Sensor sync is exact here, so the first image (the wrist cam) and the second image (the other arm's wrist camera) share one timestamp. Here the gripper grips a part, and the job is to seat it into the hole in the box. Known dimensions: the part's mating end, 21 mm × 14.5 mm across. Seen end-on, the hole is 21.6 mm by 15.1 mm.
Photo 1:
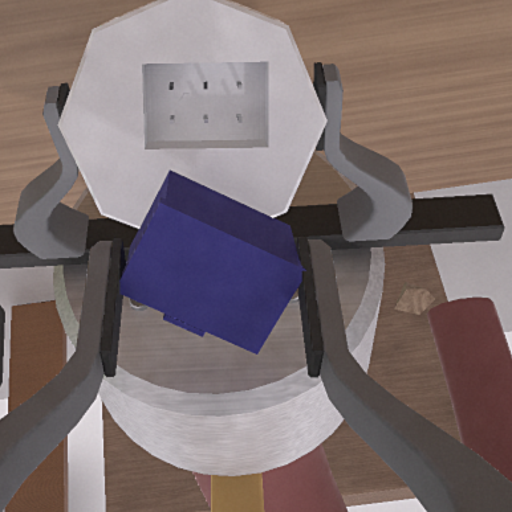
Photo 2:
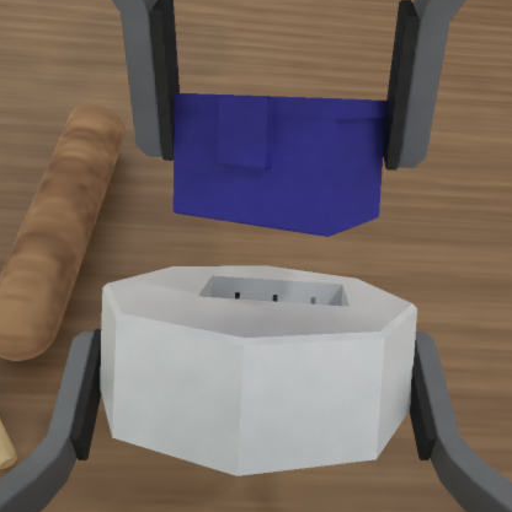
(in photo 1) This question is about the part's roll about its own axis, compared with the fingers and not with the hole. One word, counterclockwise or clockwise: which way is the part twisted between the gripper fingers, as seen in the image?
clockwise

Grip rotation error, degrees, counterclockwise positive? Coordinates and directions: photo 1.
-27°

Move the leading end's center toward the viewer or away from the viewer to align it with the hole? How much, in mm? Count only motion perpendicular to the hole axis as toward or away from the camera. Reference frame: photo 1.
Toward, 18.3 mm

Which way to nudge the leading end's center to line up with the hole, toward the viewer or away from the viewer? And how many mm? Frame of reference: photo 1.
Toward, 18.3 mm

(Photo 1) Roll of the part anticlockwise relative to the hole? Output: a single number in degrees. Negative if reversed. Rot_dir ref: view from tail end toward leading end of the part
-27

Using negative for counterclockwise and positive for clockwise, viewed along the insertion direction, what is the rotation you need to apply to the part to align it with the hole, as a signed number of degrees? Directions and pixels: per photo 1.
-27°

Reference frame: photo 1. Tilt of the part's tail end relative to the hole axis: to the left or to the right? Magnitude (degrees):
Left, 1°

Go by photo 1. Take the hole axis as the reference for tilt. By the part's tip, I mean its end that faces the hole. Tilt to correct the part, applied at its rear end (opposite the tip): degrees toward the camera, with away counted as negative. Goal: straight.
4°

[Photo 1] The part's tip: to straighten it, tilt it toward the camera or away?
Away, by 4°.
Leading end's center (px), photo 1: (209, 234)
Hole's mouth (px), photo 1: (205, 106)
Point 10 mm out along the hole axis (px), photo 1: (206, 118)
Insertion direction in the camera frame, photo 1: [0.02, -0.20, 0.98]
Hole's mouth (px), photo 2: (275, 289)
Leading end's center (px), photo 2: (276, 216)
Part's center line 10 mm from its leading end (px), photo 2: (280, 135)
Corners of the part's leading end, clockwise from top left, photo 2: (172, 213), (237, 200), (378, 218), (329, 237)
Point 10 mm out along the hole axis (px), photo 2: (278, 225)
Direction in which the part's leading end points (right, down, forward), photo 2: [-0.04, 0.99, 0.15]
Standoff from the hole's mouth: 13.3 mm
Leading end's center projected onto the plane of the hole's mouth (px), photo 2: (271, 322)
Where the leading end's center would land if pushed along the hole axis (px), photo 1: (208, 207)
